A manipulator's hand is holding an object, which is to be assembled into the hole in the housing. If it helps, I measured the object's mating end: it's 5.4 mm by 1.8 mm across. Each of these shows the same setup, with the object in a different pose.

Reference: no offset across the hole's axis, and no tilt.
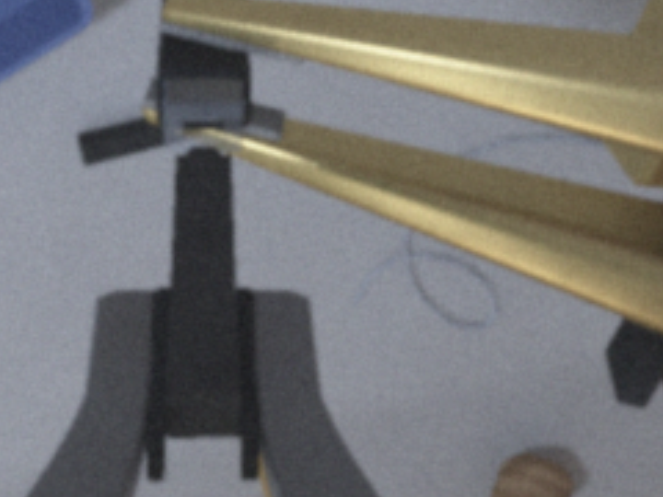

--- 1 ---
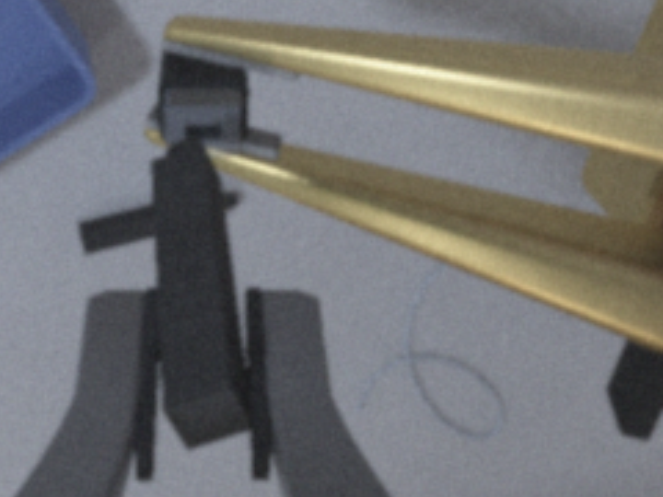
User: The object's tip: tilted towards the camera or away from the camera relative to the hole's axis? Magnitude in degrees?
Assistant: Towards, 11.6°

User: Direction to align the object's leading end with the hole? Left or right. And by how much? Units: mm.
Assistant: Right, 3.1 mm

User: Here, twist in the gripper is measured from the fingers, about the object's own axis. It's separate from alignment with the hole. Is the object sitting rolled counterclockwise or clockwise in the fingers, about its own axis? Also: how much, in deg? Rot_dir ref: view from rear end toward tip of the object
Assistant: Counterclockwise, 21.6°

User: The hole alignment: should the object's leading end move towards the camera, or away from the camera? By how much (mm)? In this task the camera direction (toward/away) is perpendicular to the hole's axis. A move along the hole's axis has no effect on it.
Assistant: Away, 3.9 mm
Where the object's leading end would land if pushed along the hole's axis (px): (185,110)
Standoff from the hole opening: 12.3 mm

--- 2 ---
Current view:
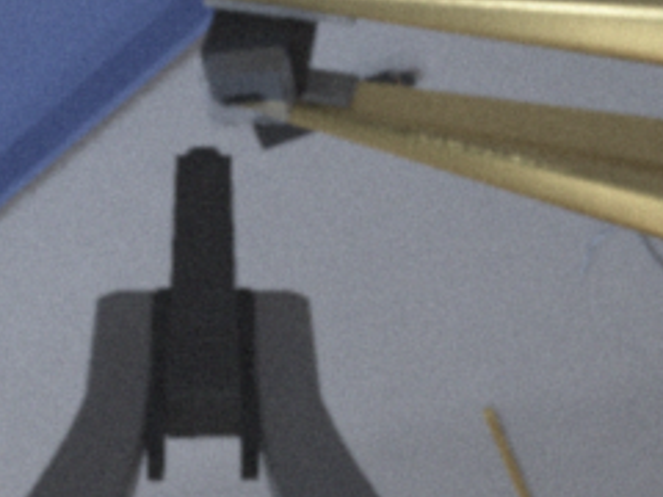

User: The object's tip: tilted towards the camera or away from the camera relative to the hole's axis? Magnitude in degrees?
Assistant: Away, 4.1°

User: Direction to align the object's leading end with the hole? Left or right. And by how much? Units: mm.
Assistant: Right, 4.0 mm

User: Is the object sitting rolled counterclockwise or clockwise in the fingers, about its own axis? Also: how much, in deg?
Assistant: 0.0°

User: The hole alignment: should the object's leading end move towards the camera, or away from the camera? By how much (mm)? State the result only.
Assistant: Towards, 8.2 mm
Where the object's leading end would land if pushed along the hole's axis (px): (207,136)
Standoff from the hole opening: 3.5 mm

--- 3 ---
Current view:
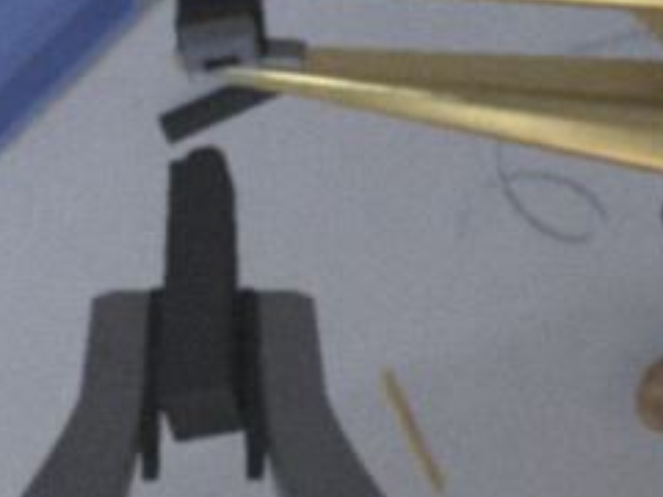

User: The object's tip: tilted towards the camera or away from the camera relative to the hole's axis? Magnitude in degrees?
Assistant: 0.0°

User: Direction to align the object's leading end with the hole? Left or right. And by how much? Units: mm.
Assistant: Right, 3.4 mm

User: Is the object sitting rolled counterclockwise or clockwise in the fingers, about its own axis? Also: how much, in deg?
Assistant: Counterclockwise, 14.3°

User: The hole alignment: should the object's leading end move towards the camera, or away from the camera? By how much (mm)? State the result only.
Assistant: Towards, 0.5 mm
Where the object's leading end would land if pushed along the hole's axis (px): (203,66)
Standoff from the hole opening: 25.5 mm

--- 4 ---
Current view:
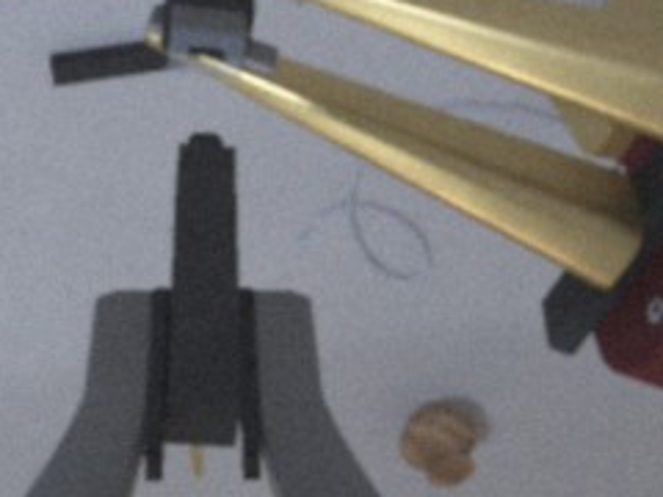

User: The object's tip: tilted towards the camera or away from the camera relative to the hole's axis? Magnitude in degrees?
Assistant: Towards, 1.8°

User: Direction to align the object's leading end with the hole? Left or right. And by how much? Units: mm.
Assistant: Right, 0.2 mm

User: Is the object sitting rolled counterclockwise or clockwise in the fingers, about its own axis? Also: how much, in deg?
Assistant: Clockwise, 4.9°

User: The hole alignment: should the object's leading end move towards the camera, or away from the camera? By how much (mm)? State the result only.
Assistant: Towards, 1.3 mm
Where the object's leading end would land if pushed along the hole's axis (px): (206,61)
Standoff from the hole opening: 21.0 mm

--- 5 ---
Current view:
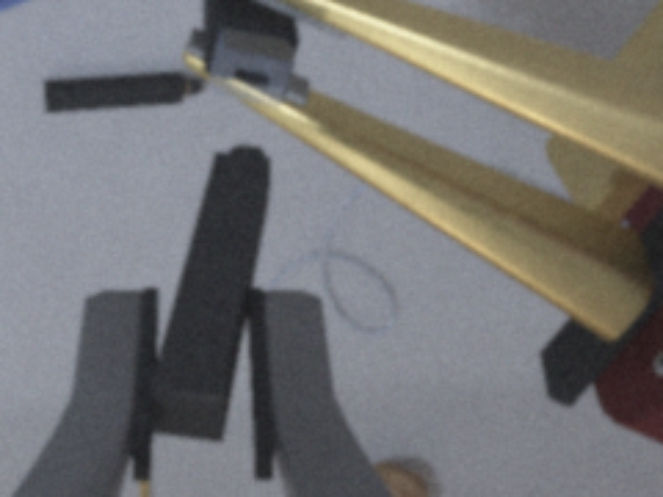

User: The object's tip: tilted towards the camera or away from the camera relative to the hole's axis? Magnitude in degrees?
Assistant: Towards, 0.2°

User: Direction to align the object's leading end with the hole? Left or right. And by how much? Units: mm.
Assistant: Right, 1.4 mm

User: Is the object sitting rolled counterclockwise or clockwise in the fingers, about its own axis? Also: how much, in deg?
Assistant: Counterclockwise, 0.1°

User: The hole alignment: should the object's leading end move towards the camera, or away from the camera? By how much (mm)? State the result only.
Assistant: Away, 0.3 mm
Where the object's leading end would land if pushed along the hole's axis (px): (244,78)
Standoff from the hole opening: 21.2 mm

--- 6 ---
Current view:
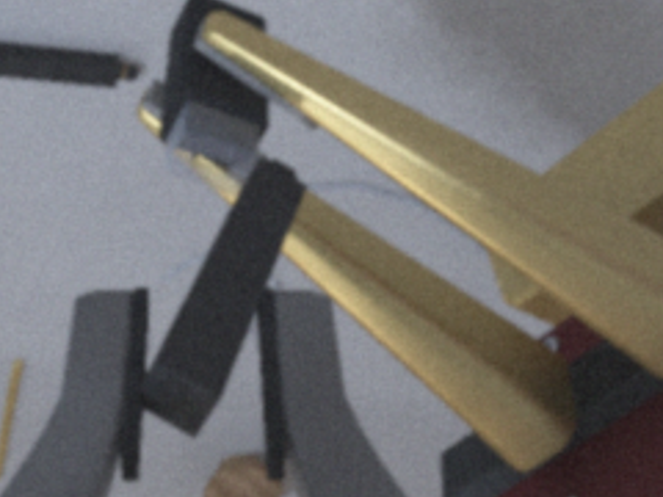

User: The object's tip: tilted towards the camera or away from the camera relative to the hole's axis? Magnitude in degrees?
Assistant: Away, 8.5°

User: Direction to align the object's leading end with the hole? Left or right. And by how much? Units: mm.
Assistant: Left, 10.9 mm

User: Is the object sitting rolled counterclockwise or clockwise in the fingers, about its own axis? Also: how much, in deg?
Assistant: Clockwise, 24.2°

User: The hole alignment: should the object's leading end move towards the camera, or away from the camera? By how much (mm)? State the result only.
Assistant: Away, 0.4 mm
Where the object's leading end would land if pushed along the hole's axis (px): (282,163)
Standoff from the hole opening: 0.7 mm

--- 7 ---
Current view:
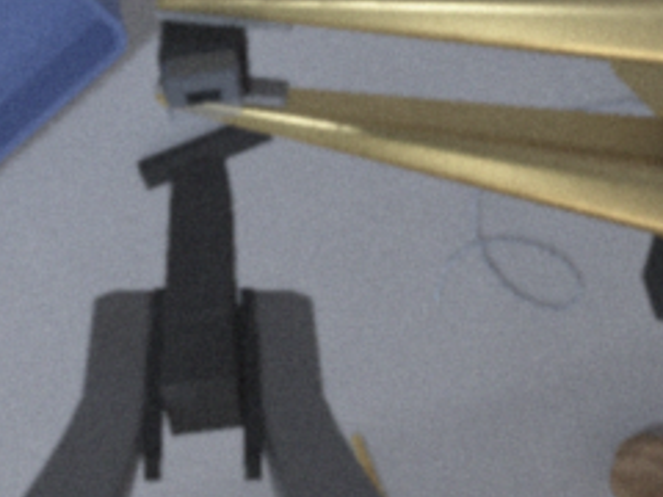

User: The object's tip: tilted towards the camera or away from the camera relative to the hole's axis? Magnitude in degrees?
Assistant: Away, 0.1°

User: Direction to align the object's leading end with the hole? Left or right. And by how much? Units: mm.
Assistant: 0.0 mm

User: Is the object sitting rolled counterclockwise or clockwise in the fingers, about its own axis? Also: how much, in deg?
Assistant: Counterclockwise, 9.4°

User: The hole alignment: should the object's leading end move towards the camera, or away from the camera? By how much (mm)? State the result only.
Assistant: Away, 0.3 mm
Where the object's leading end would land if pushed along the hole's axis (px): (203,96)
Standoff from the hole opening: 20.6 mm
